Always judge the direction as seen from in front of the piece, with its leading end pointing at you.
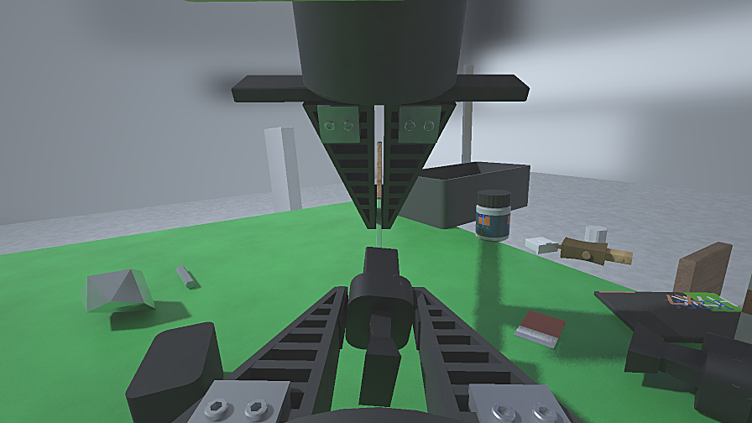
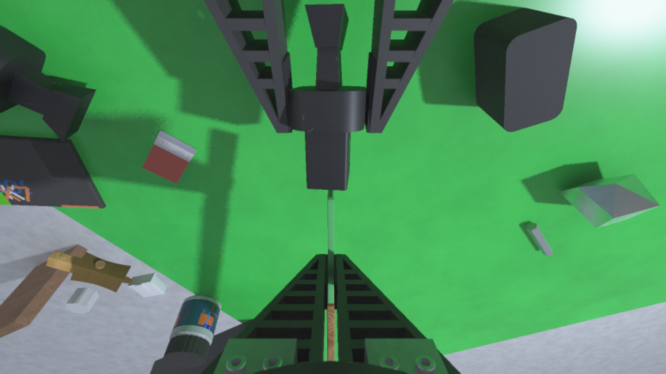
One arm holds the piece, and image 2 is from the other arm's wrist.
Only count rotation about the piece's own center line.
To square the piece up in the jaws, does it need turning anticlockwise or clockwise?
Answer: Clockwise
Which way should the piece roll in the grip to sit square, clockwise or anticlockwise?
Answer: Clockwise
